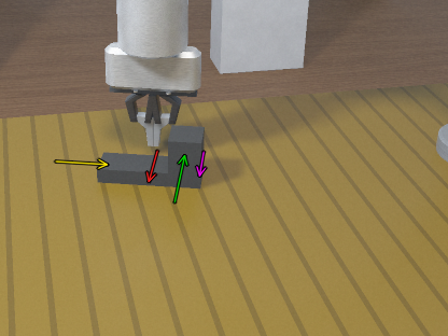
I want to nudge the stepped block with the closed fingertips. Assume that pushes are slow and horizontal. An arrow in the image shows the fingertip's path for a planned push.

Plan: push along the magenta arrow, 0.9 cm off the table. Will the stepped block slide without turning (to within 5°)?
No
